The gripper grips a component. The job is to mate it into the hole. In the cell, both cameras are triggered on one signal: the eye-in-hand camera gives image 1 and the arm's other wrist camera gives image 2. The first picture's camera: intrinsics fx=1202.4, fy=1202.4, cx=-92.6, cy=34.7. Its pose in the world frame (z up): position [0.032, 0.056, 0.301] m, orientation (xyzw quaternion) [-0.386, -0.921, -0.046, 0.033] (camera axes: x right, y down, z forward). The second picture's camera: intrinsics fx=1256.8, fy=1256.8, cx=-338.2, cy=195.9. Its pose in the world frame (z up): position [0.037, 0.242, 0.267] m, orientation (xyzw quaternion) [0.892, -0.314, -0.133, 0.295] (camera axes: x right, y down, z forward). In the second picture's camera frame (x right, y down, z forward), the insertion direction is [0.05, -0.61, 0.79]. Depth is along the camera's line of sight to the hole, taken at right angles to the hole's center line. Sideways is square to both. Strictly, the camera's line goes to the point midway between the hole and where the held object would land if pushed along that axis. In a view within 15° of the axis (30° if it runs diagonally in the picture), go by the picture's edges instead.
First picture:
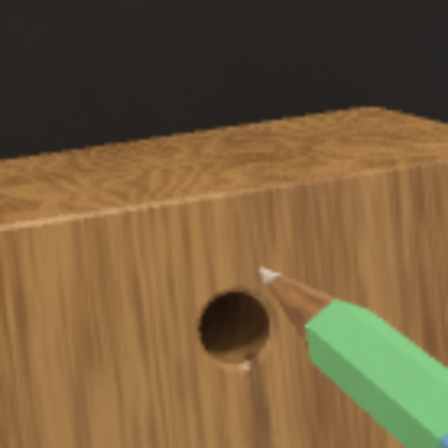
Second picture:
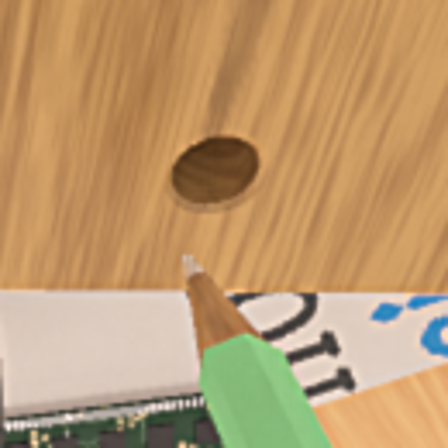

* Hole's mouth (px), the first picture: x=236, y=329
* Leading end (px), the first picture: x=261, y=271
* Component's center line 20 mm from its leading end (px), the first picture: x=335, y=331
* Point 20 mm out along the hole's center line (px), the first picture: x=297, y=380
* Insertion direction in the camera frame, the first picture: [-0.10, -0.06, 0.99]
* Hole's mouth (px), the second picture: x=217, y=174
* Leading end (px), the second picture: x=186, y=256
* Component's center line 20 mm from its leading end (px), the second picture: x=236, y=361
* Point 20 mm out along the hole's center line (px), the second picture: x=272, y=287
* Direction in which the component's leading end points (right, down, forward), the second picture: [0.09, -0.52, 0.85]
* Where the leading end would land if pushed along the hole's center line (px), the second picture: x=176, y=233
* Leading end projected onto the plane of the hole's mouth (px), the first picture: x=249, y=262

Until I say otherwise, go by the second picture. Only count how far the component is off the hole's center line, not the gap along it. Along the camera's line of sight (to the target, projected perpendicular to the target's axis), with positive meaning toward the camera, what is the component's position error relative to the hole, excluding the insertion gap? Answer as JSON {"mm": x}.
{"mm": -6.4}

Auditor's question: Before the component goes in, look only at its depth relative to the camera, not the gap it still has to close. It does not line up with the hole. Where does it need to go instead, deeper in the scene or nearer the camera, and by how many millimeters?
Nearer the camera, 6.4 mm

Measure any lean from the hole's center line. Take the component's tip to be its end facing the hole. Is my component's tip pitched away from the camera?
Yes.

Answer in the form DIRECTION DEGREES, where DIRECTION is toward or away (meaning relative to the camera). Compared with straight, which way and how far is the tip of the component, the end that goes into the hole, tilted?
away 6.5

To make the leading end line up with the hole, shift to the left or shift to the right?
Right

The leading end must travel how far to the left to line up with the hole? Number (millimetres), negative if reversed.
-6.9
